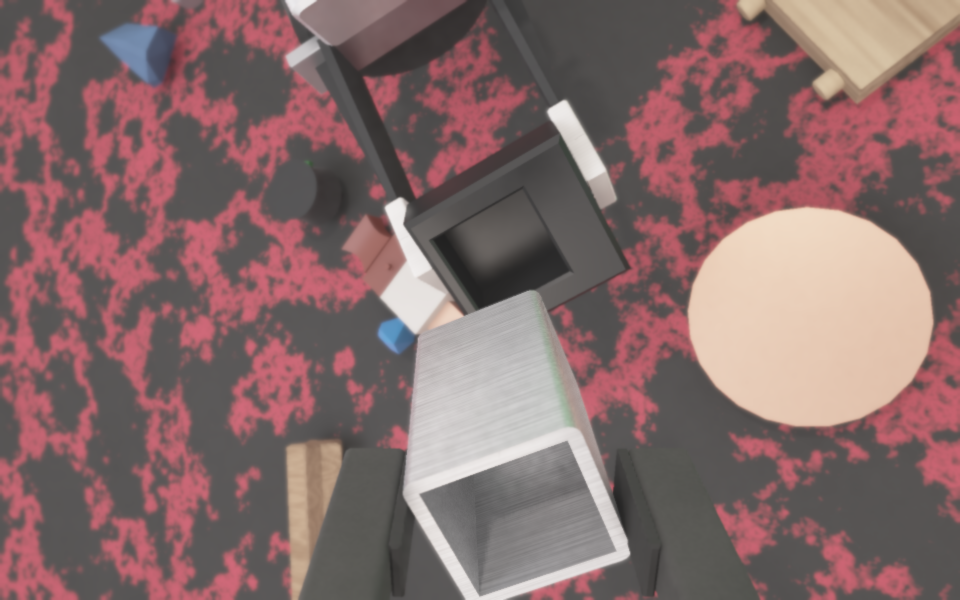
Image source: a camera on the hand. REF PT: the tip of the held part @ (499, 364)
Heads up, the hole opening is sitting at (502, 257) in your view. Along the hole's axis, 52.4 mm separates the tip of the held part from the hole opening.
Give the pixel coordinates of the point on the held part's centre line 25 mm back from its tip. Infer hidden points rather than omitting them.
(508, 427)
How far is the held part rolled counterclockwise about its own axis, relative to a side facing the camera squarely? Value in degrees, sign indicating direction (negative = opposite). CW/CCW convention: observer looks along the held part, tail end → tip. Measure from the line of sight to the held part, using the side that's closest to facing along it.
15
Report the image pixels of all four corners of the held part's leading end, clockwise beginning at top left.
(414, 335), (537, 287), (580, 391), (466, 433)
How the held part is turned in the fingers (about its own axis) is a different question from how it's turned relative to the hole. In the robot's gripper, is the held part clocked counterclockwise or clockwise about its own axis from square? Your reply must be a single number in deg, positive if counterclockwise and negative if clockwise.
23
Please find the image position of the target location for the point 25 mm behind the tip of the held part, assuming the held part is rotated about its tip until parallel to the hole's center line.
(507, 430)
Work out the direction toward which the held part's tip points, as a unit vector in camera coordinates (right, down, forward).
[-0.04, -0.42, 0.91]
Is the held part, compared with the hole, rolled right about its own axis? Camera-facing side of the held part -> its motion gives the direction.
yes
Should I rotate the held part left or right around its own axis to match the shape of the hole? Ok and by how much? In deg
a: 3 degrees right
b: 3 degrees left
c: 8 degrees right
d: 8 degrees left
d
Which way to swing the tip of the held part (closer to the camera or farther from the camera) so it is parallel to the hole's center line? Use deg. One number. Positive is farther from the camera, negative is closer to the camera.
-1
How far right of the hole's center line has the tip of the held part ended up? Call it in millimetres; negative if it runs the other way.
-4.8
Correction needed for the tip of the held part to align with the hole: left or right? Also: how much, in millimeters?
4.8 mm right
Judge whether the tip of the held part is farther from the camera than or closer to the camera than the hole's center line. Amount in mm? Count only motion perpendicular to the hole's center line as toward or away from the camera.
4.8 mm farther
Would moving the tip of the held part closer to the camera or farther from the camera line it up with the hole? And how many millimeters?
4.8 mm closer
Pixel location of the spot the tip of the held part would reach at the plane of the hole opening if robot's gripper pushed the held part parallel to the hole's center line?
(489, 273)
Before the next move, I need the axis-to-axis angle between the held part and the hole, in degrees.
1
